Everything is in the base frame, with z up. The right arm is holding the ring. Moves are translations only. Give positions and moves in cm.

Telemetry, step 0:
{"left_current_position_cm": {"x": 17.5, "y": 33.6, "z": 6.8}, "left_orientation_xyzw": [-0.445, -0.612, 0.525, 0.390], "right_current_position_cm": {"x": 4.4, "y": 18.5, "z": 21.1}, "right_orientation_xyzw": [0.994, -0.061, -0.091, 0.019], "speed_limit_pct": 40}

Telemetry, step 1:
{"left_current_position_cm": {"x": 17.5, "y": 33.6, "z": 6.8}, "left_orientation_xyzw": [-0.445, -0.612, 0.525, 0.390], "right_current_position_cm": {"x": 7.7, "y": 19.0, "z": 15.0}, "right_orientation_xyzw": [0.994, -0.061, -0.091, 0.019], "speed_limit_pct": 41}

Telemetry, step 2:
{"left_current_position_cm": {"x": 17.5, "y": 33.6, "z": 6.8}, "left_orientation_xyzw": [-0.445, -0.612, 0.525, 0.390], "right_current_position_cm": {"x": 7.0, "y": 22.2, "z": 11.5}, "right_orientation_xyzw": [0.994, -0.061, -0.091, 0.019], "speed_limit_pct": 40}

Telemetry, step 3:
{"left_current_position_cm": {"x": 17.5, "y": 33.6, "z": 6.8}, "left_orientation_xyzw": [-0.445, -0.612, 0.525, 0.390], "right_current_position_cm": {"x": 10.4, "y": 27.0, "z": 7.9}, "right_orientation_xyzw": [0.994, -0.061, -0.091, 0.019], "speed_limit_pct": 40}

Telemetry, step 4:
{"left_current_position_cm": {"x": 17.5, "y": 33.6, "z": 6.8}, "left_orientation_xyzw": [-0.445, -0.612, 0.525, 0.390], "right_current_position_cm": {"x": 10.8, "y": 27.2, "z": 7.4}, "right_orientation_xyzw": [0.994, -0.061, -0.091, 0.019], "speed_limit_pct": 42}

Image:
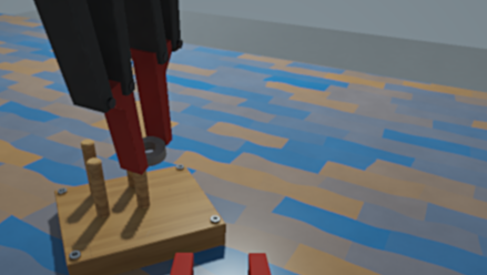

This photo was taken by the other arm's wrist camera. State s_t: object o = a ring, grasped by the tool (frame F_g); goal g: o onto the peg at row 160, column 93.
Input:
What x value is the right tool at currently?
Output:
10.8
